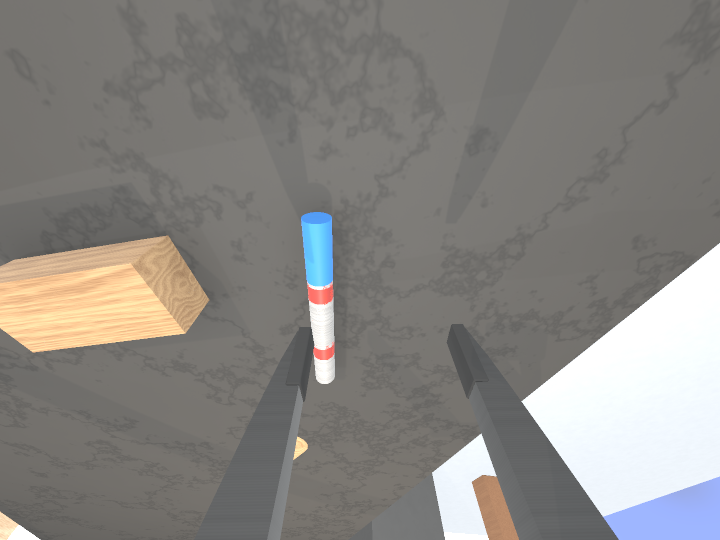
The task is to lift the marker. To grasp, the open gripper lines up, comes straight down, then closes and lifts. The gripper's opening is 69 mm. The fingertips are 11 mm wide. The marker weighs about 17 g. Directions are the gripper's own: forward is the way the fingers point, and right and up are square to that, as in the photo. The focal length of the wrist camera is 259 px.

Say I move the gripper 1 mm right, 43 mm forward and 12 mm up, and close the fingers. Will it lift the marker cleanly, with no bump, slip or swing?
No.

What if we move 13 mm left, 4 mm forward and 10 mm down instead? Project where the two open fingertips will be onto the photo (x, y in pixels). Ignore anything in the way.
(293, 342) and (419, 339)
